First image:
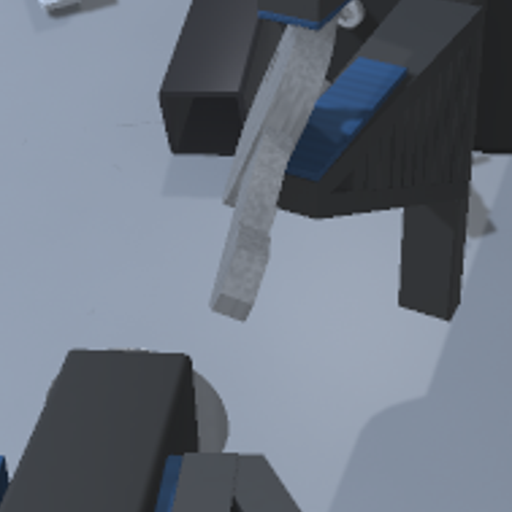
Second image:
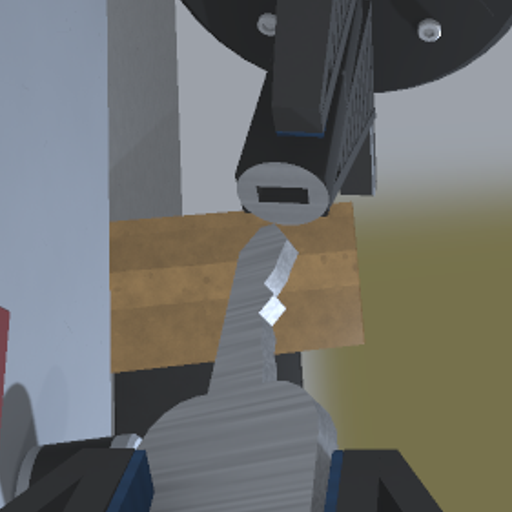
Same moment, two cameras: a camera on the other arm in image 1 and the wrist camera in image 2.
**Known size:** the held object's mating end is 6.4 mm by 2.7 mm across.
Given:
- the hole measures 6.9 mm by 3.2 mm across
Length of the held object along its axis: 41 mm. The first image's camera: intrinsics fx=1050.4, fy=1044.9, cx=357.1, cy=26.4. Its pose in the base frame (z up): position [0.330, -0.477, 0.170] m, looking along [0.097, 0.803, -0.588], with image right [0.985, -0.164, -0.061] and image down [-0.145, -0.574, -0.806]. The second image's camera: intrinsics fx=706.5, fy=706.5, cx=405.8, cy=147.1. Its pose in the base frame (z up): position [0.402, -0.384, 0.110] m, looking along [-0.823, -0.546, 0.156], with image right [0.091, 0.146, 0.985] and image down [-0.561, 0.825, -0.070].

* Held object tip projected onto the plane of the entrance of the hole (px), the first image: x=207, y=409
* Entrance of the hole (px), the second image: x=282, y=195
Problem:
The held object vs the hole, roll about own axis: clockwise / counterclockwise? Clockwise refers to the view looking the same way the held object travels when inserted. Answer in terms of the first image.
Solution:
Counterclockwise
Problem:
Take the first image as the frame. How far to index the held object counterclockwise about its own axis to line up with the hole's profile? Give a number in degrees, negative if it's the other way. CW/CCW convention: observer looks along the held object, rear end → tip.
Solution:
-23
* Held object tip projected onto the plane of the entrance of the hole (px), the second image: x=288, y=170
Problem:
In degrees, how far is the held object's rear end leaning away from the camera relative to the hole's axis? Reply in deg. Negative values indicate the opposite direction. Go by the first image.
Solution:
-2
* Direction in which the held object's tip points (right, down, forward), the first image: [-0.05, 0.44, -0.89]
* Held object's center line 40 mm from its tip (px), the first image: x=291, y=59
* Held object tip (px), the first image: x=232, y=307
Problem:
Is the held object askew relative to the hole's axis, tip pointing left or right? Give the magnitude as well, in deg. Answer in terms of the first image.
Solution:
Right, 1 degree
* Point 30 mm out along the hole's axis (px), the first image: x=216, y=179
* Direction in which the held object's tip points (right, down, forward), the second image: [0.01, -0.69, 0.72]
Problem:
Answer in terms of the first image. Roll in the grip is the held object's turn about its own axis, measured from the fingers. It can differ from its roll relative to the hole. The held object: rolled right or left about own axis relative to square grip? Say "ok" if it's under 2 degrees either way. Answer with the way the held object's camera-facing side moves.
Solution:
Right
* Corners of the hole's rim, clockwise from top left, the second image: x=255, y=185, x=307, y=188, x=309, y=204, x=259, y=201
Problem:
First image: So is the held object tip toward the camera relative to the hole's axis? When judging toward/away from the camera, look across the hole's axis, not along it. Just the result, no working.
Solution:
Yes
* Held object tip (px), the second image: x=273, y=232
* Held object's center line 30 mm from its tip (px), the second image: x=223, y=495
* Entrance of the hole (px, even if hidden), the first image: x=136, y=420
